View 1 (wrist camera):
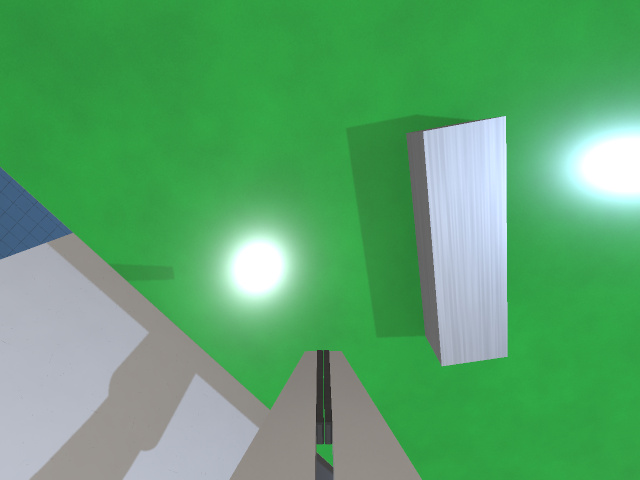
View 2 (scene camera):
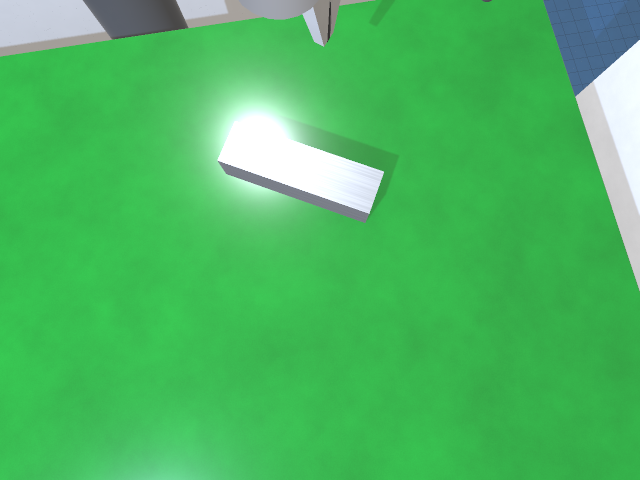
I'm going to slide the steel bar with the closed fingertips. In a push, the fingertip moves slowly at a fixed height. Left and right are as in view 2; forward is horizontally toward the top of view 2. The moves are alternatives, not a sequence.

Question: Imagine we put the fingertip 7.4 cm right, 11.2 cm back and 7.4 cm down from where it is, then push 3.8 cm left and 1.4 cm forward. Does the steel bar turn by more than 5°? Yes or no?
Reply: No

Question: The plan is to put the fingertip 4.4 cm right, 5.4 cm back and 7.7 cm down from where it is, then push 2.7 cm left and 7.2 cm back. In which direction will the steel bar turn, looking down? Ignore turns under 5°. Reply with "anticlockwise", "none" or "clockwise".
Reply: clockwise
